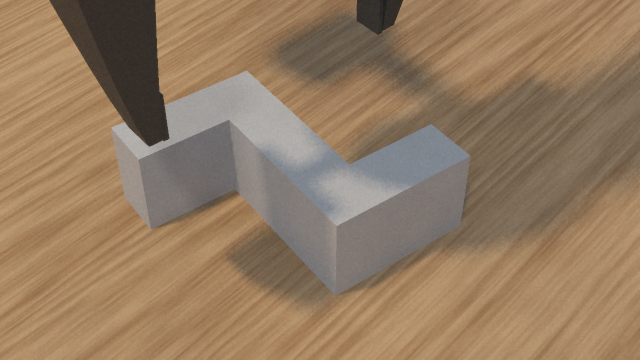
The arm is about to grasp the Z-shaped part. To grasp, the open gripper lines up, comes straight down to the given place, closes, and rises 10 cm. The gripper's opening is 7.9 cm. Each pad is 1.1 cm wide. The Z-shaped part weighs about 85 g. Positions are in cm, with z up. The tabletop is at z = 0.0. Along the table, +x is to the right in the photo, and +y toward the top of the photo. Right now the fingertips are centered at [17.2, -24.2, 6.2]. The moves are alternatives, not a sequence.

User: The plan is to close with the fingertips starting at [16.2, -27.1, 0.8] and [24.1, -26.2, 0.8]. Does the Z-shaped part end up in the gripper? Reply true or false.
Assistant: false

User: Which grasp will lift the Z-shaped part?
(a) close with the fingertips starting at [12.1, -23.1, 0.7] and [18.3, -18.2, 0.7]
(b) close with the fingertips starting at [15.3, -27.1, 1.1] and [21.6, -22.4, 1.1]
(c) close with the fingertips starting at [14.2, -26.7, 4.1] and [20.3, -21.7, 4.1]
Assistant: (b)

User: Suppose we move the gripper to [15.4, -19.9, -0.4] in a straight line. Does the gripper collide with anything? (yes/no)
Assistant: yes
